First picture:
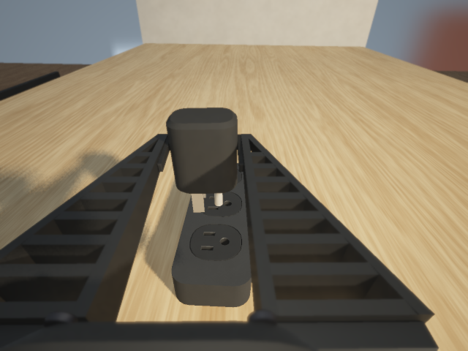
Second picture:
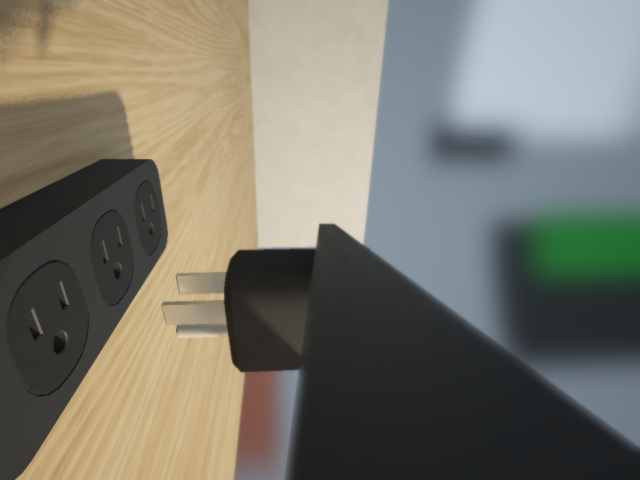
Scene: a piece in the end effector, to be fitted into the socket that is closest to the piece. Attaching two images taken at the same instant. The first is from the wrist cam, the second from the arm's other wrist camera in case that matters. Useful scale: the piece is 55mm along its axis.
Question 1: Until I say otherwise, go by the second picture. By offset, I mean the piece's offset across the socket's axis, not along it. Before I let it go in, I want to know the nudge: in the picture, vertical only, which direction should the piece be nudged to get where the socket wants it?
Down
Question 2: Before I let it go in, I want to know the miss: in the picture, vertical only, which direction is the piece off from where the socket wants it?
Up
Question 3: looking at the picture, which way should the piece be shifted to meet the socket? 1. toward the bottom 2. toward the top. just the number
1
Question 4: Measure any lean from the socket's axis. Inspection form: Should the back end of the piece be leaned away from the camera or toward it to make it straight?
The back end should be leaned 2° away from the camera.
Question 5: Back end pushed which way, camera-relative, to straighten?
Away from the camera.
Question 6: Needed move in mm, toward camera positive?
-3 mm
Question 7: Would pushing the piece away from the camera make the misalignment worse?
No
